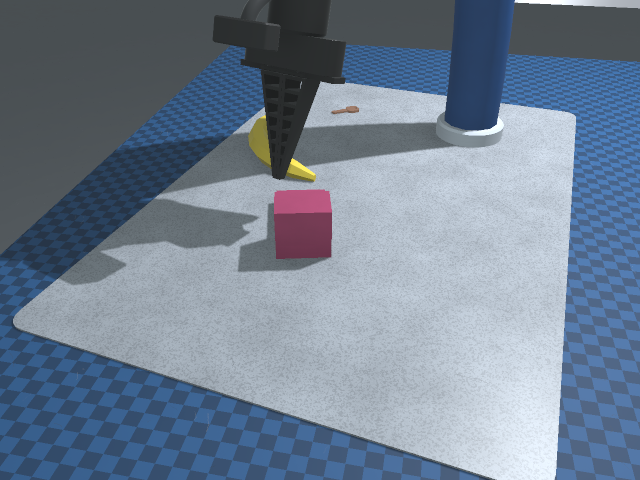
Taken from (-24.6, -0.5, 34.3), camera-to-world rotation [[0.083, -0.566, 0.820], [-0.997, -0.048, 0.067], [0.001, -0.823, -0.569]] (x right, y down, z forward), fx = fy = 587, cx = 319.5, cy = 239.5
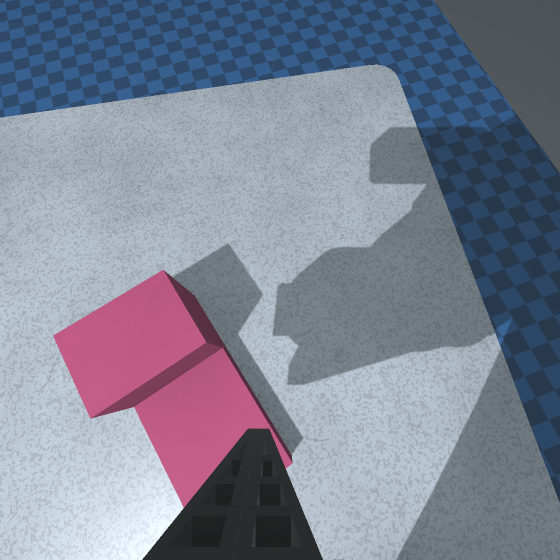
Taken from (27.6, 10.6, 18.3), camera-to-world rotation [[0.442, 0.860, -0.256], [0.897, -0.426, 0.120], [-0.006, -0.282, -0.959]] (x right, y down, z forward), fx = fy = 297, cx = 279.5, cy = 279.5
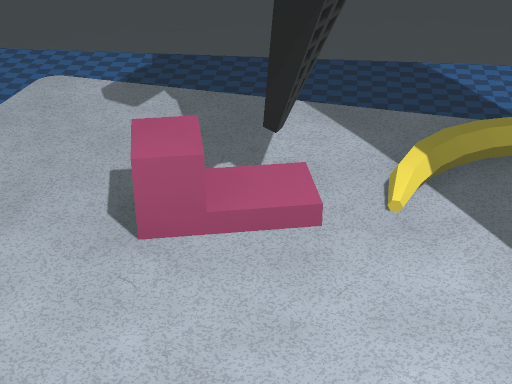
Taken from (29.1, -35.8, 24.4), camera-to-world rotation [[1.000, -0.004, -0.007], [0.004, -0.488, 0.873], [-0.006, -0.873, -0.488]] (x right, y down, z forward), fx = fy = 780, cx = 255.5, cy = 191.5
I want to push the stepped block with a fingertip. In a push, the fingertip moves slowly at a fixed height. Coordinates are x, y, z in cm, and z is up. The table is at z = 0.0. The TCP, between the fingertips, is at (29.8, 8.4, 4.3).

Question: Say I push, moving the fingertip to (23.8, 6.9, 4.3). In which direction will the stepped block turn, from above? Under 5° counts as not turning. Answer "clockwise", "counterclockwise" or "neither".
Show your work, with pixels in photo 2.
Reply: The push goes from (258, 439) to (175, 328).
In photo 2, it goes mostly up.
The center of mass is at (174, 373). Projected to the push's height, it's at (156, 374).
The push's line passes right of the center of mass.
Pushing up, right of the center of mass, turns it counterclockwise.
Answer: counterclockwise

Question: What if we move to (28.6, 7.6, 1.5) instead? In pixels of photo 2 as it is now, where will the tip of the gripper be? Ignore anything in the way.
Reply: (238, 413)

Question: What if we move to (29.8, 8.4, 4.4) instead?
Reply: (258, 440)

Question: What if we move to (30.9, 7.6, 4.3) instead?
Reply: (253, 475)
